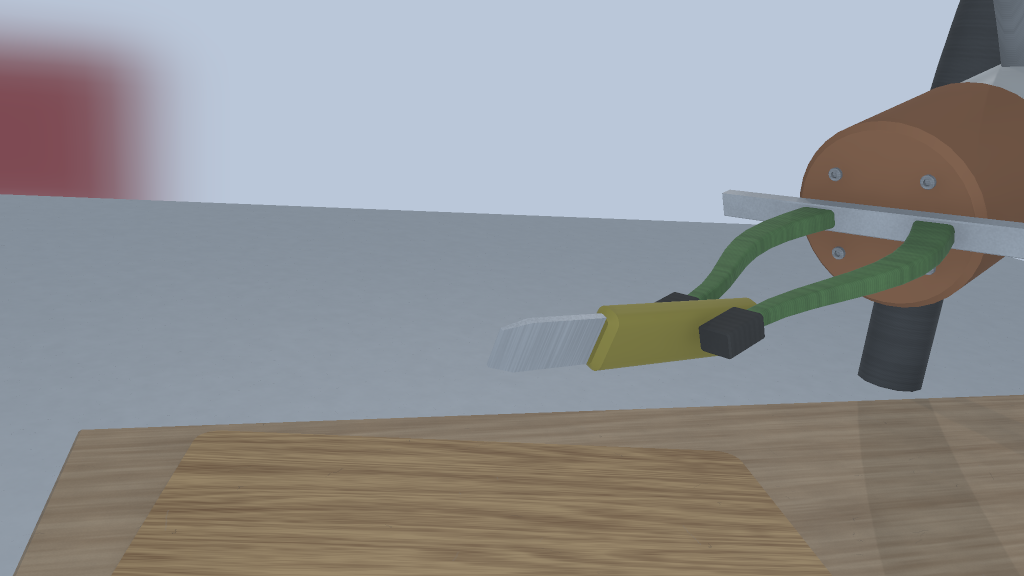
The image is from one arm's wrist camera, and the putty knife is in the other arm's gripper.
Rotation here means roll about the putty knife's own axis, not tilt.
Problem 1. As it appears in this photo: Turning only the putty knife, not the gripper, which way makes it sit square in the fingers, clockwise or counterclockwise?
counterclockwise
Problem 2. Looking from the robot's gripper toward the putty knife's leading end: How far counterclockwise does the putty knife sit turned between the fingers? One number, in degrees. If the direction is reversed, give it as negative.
22
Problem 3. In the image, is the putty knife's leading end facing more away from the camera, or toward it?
toward
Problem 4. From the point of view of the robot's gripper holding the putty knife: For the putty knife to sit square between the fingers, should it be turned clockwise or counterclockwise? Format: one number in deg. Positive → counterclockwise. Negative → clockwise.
-22
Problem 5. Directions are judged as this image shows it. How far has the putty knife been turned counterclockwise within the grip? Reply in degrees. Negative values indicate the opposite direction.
-22
